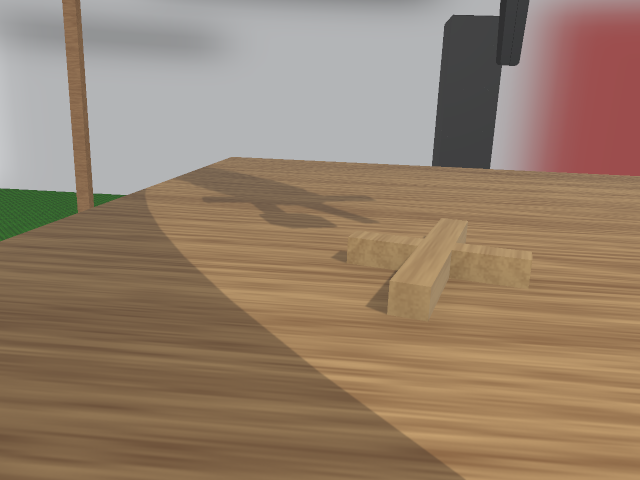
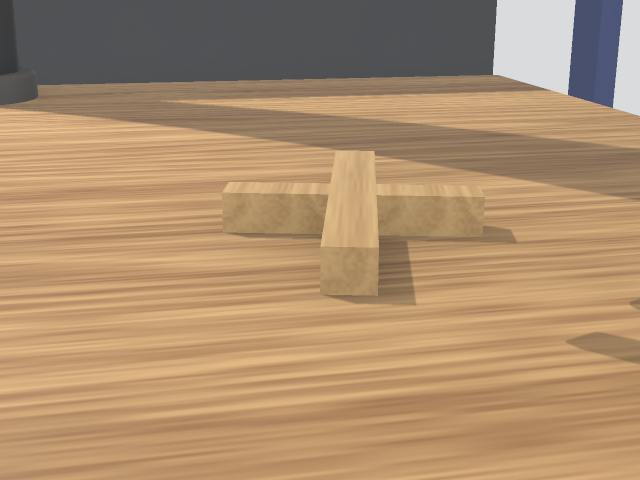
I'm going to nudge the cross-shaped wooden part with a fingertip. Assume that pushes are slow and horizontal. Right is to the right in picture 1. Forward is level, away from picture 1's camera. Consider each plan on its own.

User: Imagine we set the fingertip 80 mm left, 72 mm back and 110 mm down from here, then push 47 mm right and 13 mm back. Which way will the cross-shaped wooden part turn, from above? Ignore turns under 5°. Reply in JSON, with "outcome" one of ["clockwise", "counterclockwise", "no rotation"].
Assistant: {"outcome": "counterclockwise"}

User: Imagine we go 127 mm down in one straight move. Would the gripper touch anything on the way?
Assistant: Yes.

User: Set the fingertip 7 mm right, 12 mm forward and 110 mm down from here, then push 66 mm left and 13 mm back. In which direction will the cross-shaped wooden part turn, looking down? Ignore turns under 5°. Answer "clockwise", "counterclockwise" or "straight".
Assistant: counterclockwise

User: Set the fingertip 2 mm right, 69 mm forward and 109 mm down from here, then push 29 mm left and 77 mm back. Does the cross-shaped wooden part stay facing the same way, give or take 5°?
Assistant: Yes

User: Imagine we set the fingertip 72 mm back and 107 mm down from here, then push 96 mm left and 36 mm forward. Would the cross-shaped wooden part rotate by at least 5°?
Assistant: Yes.

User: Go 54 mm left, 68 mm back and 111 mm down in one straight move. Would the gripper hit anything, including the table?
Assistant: Yes.

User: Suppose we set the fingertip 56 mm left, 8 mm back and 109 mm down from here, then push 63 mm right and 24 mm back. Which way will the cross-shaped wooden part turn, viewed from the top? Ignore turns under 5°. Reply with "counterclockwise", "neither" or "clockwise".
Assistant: clockwise

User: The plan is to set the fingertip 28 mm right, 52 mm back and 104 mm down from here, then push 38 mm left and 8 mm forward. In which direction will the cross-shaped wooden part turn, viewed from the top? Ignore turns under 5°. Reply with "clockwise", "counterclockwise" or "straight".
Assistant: straight

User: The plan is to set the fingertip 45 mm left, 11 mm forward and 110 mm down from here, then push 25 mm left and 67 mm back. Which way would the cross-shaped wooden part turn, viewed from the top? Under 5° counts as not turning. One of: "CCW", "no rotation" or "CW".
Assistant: CCW

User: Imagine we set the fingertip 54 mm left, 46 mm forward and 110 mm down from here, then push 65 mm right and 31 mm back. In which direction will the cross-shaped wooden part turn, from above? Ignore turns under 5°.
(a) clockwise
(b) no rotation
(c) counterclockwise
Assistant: a

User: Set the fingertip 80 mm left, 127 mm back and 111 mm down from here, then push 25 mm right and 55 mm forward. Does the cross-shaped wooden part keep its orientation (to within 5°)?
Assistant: Yes.

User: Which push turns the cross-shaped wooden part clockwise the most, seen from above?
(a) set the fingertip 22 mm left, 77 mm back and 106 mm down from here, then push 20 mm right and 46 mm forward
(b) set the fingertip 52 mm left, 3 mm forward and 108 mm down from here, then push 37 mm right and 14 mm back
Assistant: (b)

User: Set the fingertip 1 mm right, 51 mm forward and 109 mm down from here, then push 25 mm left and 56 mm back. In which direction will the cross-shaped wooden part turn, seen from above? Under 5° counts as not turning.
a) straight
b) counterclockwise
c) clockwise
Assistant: a

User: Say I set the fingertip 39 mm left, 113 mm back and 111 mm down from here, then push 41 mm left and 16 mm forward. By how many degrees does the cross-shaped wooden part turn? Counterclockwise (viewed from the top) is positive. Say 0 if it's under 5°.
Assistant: -19
